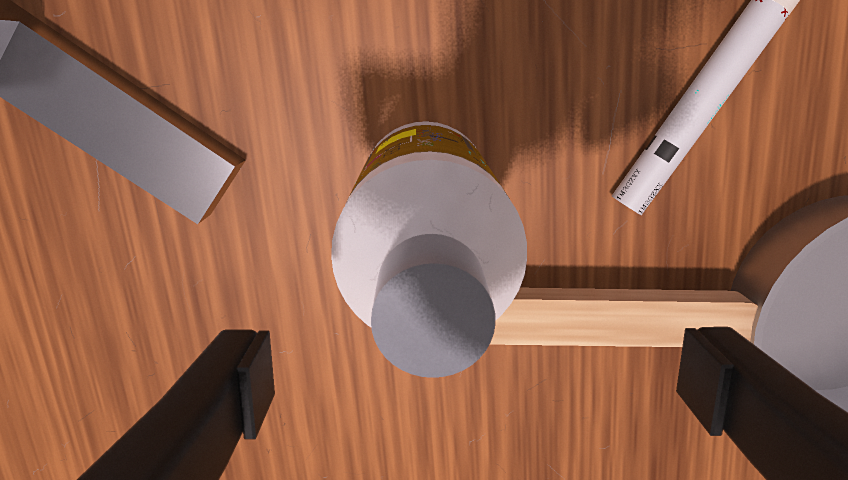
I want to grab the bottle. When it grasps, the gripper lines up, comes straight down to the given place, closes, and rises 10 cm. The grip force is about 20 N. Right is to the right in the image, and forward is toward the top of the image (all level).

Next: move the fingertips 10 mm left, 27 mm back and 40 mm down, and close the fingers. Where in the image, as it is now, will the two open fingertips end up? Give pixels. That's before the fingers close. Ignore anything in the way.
(278, 377) and (572, 375)

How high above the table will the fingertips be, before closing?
126 mm

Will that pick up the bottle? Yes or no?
No

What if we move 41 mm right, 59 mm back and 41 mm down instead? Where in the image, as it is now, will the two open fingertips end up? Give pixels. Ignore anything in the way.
(458, 472) and (733, 470)

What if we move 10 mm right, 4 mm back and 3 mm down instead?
(325, 370) and (718, 367)

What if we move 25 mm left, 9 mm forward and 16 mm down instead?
(173, 290) and (541, 288)
